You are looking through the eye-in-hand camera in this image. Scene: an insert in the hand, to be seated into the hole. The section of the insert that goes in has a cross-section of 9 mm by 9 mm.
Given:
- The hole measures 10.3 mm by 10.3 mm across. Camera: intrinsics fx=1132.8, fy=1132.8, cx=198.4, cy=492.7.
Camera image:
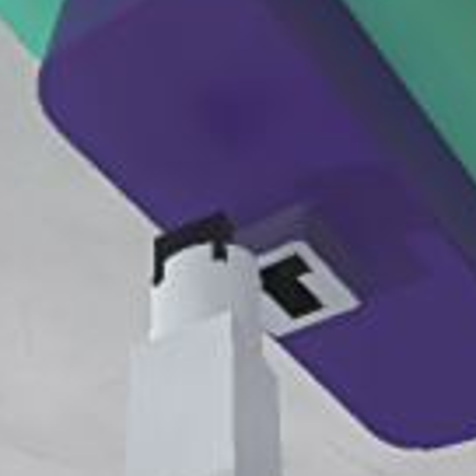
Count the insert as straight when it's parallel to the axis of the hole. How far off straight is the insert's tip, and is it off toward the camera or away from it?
6.4°, away from the camera

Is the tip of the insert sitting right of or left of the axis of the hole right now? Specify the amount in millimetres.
left, 11 mm

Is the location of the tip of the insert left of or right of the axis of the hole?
left

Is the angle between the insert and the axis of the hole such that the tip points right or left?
left

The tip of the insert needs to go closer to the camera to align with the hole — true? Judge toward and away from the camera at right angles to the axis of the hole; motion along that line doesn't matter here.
no

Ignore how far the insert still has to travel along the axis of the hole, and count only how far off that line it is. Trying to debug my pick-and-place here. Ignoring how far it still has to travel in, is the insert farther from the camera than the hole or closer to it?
Closer
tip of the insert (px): (206,248)
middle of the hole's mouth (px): (286,290)
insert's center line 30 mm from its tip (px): (205,442)
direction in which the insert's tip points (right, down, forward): [0.01, -0.80, 0.59]
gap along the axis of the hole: 3 mm
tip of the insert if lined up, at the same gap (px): (283,311)
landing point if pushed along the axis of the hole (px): (210,226)
